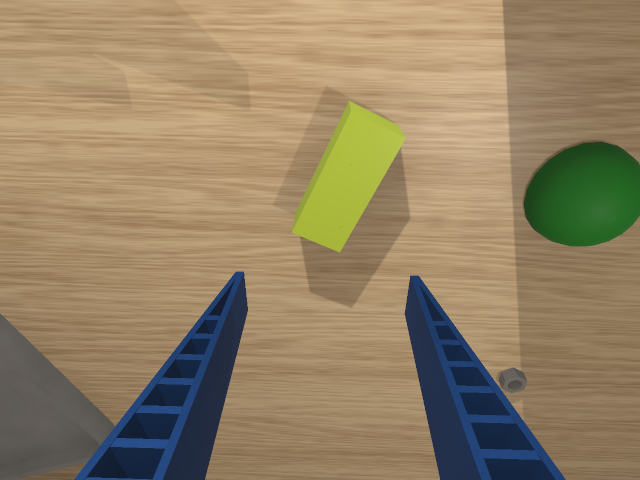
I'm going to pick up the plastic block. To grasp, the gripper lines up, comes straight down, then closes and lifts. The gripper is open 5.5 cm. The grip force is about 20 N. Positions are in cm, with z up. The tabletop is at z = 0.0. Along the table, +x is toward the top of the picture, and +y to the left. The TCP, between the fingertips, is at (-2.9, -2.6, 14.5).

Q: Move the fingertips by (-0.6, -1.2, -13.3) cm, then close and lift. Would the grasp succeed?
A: Yes

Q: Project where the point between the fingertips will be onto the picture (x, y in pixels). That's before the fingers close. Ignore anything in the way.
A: (347, 173)

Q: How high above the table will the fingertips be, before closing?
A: 1.2 cm

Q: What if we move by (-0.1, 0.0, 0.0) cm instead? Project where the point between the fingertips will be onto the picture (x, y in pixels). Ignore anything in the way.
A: (326, 296)

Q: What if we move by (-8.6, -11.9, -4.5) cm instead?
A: (544, 372)

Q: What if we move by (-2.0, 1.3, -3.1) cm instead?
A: (296, 284)

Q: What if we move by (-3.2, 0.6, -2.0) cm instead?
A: (311, 323)
